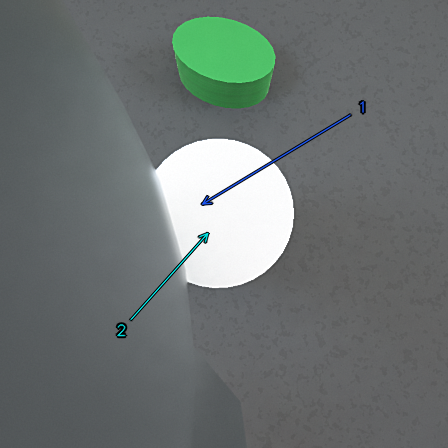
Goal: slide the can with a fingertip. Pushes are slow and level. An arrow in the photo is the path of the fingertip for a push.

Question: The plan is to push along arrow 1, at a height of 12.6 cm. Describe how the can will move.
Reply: It starts to tip over.
